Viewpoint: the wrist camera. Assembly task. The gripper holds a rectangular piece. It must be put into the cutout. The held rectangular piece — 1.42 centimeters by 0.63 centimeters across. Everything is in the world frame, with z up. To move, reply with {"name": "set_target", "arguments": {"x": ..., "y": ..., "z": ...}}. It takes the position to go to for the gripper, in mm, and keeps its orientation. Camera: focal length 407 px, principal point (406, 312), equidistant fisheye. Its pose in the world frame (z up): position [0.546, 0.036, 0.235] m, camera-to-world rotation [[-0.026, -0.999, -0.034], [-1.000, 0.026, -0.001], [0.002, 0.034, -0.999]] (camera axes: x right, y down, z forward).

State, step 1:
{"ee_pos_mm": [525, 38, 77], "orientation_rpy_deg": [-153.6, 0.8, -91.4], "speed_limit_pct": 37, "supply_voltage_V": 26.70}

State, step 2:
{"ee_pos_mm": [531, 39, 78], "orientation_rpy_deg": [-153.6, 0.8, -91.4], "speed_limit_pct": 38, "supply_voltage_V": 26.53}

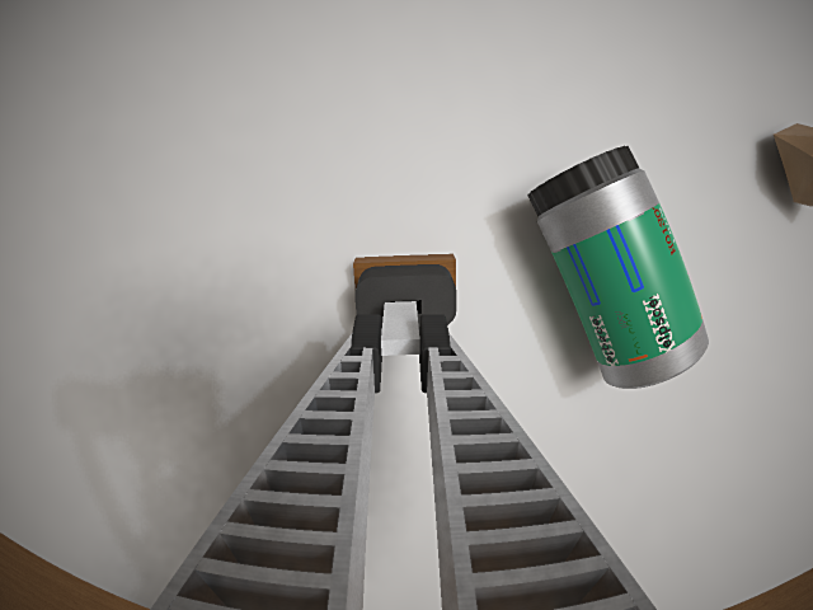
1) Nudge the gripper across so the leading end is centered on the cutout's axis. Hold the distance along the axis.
{"name": "set_target", "arguments": {"x": 528, "y": 36, "z": 77}}

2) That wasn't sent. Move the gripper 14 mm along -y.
{"name": "set_target", "arguments": {"x": 531, "y": 25, "z": 78}}
